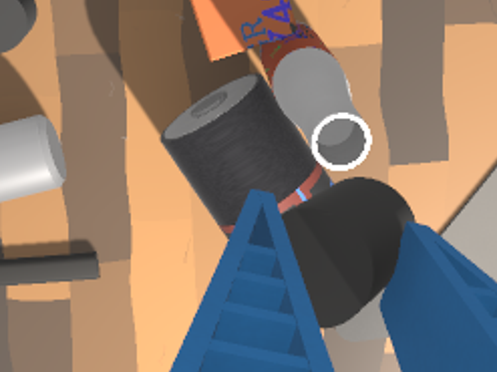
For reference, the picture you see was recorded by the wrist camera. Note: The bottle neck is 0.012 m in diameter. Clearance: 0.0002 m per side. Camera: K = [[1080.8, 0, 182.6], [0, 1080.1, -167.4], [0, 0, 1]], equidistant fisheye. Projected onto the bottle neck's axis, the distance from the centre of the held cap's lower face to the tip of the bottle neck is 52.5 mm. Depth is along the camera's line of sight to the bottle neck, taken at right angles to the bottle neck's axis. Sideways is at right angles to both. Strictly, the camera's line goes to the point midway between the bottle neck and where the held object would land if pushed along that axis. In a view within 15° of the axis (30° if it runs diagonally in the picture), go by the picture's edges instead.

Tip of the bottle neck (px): (341,141)
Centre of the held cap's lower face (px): (363,231)
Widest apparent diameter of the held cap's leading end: 112 px
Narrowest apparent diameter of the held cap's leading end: 104 px
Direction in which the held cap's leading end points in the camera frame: [0.47, 0.09, 0.88]
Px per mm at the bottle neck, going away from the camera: 4.8
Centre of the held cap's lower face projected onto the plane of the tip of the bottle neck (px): (319,140)
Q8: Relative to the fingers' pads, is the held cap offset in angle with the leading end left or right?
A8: Right
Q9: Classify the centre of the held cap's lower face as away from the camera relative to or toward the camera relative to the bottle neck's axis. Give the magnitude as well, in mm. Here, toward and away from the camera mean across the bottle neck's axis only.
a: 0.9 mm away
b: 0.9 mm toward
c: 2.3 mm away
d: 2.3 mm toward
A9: d
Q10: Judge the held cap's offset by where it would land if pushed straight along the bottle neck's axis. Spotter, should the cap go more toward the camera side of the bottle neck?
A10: No
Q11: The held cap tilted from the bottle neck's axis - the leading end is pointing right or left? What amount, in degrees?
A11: Right, 23°
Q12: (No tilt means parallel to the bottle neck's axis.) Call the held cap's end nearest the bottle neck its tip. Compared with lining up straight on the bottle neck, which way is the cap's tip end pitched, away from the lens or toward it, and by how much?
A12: Away from the lens, 18°
